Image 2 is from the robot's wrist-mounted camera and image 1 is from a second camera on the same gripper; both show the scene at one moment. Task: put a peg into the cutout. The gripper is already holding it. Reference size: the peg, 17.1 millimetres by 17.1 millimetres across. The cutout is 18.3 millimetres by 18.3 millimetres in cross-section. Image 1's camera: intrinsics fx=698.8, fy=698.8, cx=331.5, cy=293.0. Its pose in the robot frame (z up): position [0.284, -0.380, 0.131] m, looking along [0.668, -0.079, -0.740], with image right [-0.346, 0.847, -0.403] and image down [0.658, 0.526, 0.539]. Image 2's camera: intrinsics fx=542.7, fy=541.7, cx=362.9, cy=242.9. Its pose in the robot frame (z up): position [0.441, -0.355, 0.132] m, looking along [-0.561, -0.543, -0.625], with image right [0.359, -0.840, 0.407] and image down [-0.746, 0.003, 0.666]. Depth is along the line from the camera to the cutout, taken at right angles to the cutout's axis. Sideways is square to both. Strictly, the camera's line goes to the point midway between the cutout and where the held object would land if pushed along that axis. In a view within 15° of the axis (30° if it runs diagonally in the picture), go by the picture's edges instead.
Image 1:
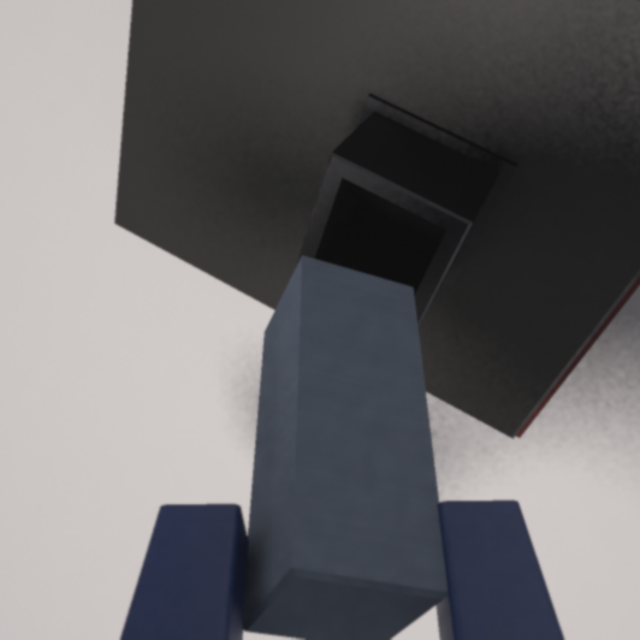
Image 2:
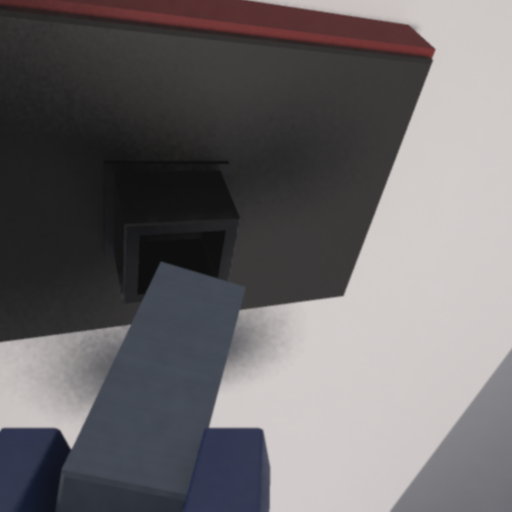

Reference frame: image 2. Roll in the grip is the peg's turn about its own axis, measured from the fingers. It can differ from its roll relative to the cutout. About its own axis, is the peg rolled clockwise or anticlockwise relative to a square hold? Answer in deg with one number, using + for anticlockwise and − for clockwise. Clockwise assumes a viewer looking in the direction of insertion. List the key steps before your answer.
Across its leading end, its midline runs from (157, 290) to (233, 312)
Square in the fingers, that would run from (157, 301) to (233, 301)
So it's rolled about 23° clockwise
Final answer: -23
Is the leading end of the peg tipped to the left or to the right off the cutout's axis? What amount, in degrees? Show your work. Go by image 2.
Leading end at (195, 301)
30 mm back along its center line: (150, 426)
If it were straight, that would be at (232, 427)
The difference has a component of 77.6 px to the left
At about 6.33 px/mm, that's 77.6 / 6.33 = 12.3 mm
Its rear end leans asin(12.3 / 30) = 24° that way, so its leading end points to the right
Final answer: Right, 24°
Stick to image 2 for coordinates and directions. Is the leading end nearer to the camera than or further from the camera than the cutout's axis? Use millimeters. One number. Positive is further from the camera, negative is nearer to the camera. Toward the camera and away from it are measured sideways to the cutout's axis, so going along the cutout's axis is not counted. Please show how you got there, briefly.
Image 2: leading end at (195, 301), cutout at (181, 262)
Image 1: leading end at (336, 307), cutout at (375, 247)
Let g be the gap along the axis, d the offset away from image 2's camera, and s the offset to the right in image 2
s ≈ 0.6 mm
In image 2 it looks 8.6 mm out along the axis: 0.72 g + 0.7 d = 8.6
In image 1 it looks 10.7 mm out along the axis: 0.6 g - 0.72 d + 0.35 s = 10.7
Solving: g = 14.4 mm, d = -2.5 mm
Final answer: -2.5
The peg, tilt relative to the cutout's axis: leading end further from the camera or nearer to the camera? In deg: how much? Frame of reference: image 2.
Further, 10°
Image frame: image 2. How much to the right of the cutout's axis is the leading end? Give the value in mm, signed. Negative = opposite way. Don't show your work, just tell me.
0.6
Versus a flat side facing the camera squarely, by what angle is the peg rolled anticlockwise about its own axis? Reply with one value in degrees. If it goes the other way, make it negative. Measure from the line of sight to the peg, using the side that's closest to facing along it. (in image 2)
2
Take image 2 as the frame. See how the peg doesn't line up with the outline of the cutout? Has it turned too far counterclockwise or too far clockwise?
clockwise
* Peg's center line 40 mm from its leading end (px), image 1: (340, 571)
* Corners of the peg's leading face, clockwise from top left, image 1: (304, 256), (407, 286), (363, 351), (269, 327)
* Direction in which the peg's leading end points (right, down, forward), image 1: [-0.01, -0.72, 0.70]
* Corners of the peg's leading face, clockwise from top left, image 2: (164, 262), (242, 286), (223, 336), (150, 316)
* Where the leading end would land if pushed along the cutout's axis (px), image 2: (182, 254)
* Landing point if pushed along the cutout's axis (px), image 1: (371, 258)
